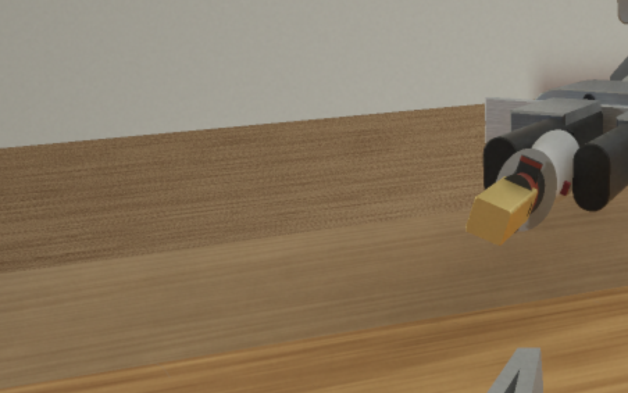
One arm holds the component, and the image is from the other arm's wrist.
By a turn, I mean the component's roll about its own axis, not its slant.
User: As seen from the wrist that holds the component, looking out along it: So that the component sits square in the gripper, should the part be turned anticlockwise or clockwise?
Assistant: Clockwise
